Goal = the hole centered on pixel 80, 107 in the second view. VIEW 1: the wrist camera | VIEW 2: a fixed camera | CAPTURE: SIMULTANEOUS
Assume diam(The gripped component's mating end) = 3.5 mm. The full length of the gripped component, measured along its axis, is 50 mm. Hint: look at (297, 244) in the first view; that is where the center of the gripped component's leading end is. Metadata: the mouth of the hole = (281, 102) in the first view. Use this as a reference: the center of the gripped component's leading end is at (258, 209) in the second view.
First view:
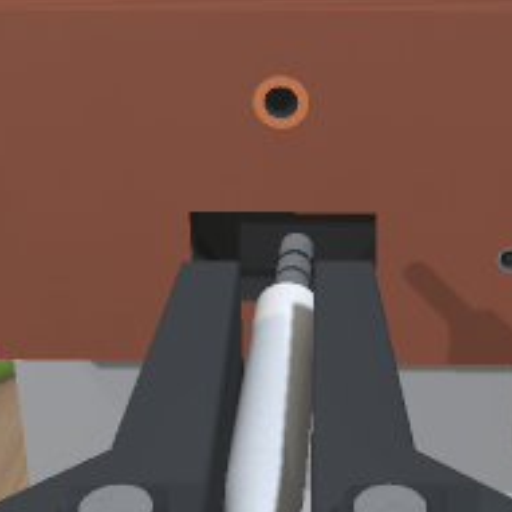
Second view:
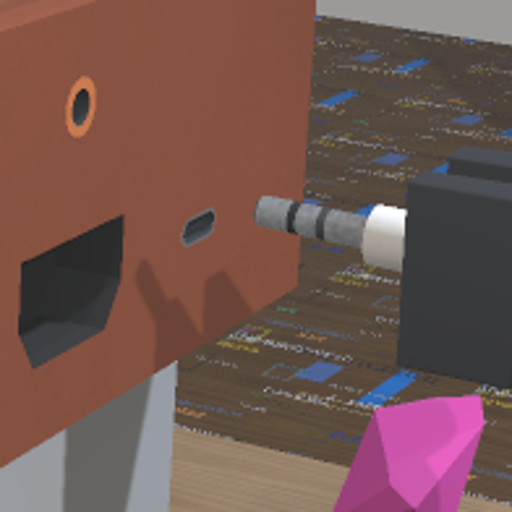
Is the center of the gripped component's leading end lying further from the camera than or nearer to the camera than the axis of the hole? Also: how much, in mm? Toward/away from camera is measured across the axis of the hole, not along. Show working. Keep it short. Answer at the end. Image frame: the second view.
The second view: leading end at (258, 209), hole at (80, 107)
The first view: leading end at (297, 244), hole at (281, 102)
Let g be the gap along the axis, d the offset away from the second view's camera, and s the offset downward in the second view
s ≈ 7.7 mm
In the second view it looks 21.2 mm out along the axis: 0.89 g + 0.45 d - 0.01 s = 21.2
In the first view it looks 4.1 mm across the axis (right is positive): 0.99 d - 0.13 s = 4.1
Solving: g = 21.3 mm, d = 5.2 mm
Answer: further, 5.2 mm
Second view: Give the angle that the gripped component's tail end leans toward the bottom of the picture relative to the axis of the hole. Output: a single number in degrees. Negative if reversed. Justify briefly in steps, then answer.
Leading end at (258, 209)
10 mm back along its center line: (341, 227)
If it were straight, that would be at (342, 225)
The difference has a component of 2.3 px toward the bottom of the picture
At about 9.22 px/mm, that's 2.3 / 9.22 = 0.2 mm
Its tail end leans asin(0.2 / 10) = 1° that way, so its leading end points toward the top of the picture
Answer: 1
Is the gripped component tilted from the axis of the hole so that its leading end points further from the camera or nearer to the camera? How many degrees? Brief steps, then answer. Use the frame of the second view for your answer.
If it were straight, the gripped component would be seen about 67° from end-on
It's seen about 66° from end-on
Its tail end leans 67 - 66 = 1° nearer to the camera, so its leading end points further from the camera
Answer: further, 1°
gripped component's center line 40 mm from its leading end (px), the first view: (265, 478)
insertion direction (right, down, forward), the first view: [0.02, -0.43, 0.90]
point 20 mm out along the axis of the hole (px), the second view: (242, 135)
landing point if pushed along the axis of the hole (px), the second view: (88, 178)
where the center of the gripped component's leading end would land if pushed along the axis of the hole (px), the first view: (304, 168)
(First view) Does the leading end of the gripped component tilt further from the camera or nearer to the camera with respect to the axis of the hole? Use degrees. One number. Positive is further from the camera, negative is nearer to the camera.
-1
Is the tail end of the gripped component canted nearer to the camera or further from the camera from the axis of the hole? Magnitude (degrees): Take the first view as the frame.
further, 1°
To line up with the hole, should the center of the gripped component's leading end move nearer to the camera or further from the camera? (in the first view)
nearer
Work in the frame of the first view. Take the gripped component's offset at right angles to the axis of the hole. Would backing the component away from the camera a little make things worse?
Yes
